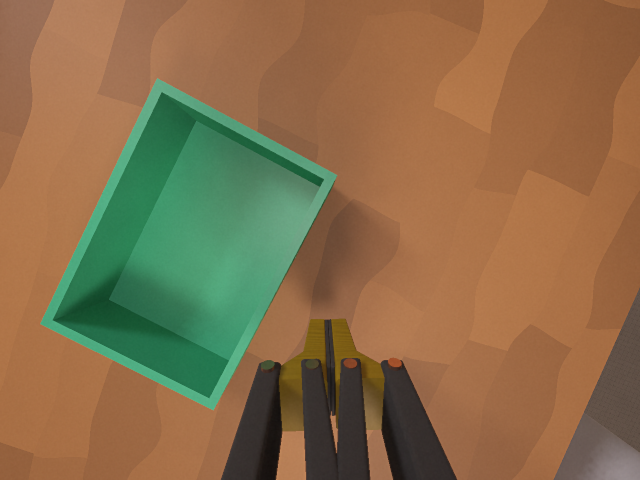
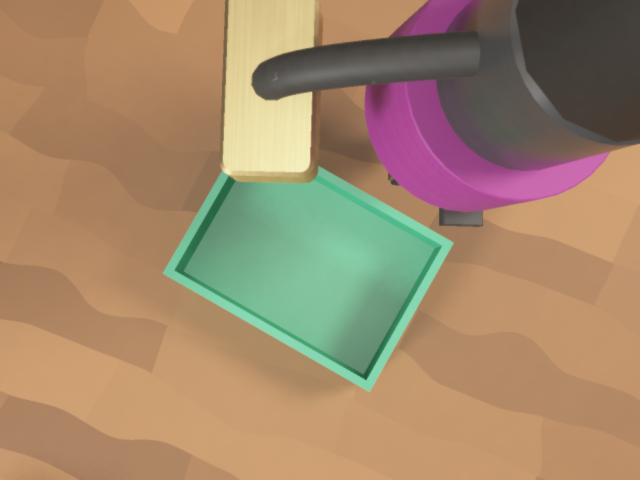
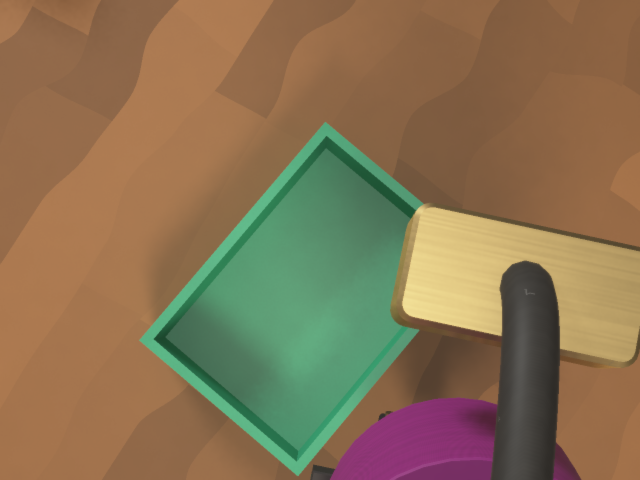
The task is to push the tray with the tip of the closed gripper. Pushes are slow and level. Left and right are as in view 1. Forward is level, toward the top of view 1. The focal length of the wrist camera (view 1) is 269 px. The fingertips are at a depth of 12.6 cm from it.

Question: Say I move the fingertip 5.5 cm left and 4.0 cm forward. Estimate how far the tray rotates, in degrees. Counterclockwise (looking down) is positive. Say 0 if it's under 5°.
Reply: 0

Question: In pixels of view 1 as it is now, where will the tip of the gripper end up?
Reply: (209, 255)

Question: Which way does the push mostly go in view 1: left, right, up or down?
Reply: left

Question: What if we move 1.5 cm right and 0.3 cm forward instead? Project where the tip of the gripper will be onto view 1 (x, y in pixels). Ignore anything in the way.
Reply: (359, 333)

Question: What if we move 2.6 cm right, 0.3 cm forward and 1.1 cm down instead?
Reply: (378, 324)

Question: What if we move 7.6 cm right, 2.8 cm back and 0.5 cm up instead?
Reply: (492, 403)
